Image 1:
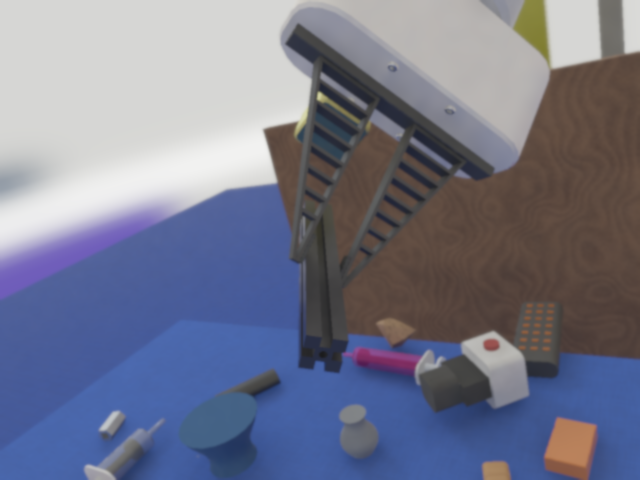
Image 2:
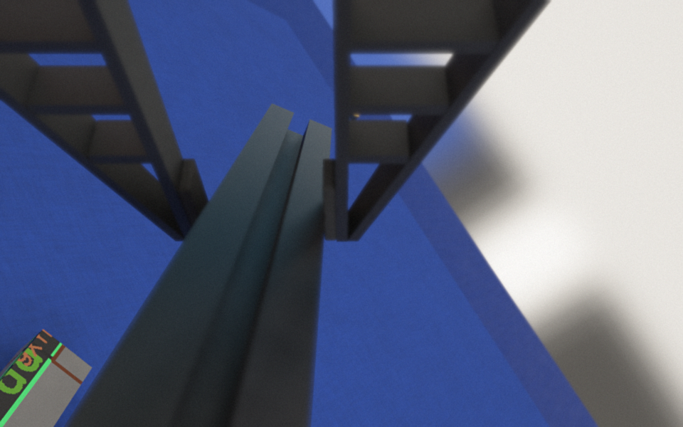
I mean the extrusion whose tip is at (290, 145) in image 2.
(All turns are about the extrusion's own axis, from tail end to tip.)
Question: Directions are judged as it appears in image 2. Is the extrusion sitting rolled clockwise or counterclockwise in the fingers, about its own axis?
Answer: Clockwise
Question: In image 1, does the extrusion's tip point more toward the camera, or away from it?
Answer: Toward
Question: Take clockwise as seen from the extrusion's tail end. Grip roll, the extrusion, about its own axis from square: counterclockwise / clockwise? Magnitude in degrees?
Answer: Clockwise, 22.9 degrees
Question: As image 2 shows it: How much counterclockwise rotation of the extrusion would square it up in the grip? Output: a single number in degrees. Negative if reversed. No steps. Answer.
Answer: 22.9
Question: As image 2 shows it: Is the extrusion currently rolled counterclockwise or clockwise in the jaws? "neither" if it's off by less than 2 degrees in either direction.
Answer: Clockwise
